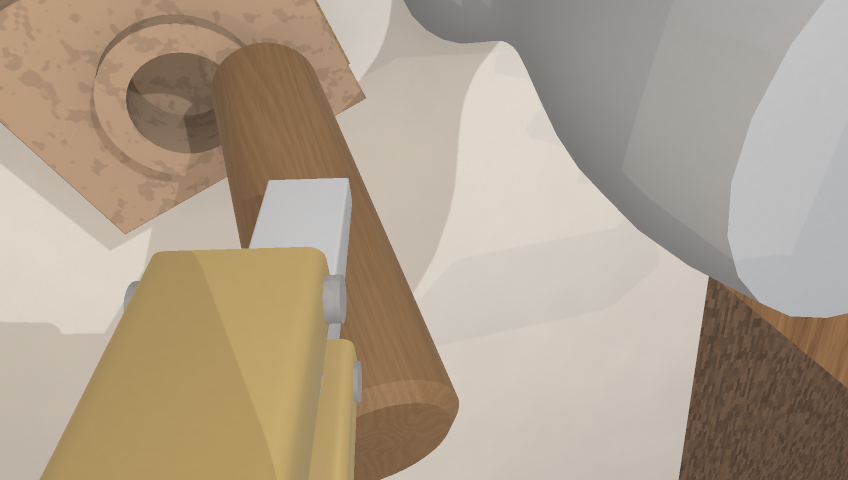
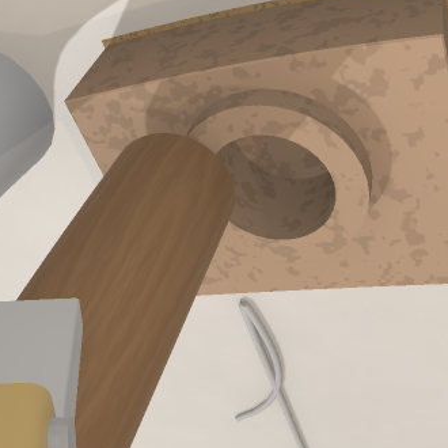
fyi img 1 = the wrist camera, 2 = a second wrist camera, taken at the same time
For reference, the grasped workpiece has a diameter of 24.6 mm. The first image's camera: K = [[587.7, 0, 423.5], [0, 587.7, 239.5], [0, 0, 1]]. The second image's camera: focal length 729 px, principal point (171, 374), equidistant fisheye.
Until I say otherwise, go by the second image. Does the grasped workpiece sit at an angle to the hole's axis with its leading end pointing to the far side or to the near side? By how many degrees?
far side, 6.1°
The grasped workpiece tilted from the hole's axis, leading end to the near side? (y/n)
no
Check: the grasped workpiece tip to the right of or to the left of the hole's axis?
left
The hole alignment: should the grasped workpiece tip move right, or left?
right
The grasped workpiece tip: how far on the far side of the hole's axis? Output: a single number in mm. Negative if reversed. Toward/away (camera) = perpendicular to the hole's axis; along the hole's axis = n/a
6
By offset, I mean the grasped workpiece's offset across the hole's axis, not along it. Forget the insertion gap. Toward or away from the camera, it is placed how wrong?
Too far away from the camera
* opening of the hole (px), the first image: (186, 105)
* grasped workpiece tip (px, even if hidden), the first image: (265, 88)
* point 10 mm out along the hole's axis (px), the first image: (188, 125)
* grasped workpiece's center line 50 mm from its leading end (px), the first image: (310, 230)
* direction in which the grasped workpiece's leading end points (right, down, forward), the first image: [-0.34, -0.68, 0.65]
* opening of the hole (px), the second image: (270, 190)
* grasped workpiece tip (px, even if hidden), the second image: (176, 184)
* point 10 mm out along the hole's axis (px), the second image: (259, 223)
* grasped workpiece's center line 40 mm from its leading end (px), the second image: (100, 316)
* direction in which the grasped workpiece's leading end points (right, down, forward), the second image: [0.30, -0.70, 0.65]
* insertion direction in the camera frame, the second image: [0.29, -0.77, 0.56]
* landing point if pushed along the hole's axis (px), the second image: (178, 180)
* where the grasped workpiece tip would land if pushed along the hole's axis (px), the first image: (264, 85)
